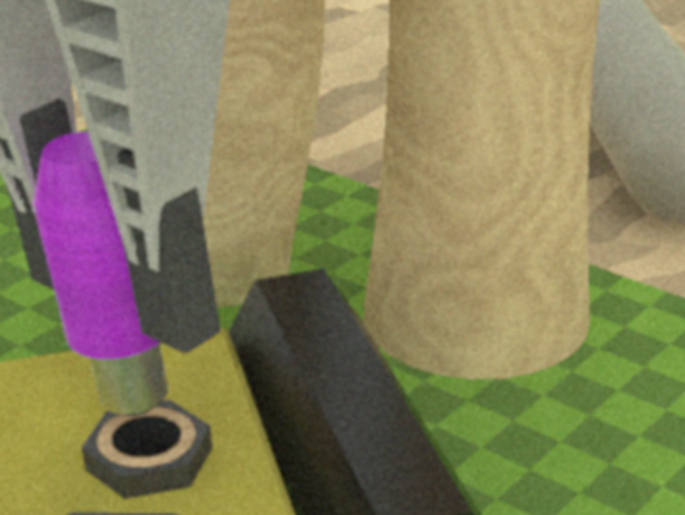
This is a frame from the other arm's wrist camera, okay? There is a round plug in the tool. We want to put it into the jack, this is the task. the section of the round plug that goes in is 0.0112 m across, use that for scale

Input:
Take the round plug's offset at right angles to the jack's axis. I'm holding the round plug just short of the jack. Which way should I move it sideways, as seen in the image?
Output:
Right.

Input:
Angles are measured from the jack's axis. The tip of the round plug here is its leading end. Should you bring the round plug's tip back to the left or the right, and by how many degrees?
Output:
The left, 4°

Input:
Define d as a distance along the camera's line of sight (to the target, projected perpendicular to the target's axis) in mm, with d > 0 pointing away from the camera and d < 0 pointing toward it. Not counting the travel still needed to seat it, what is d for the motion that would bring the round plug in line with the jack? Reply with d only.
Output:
-1.3

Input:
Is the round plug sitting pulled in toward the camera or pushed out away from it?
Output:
Pushed out away from the camera, 1.3 mm.

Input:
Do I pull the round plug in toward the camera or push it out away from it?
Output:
Pull it in toward the camera, 1.3 mm.
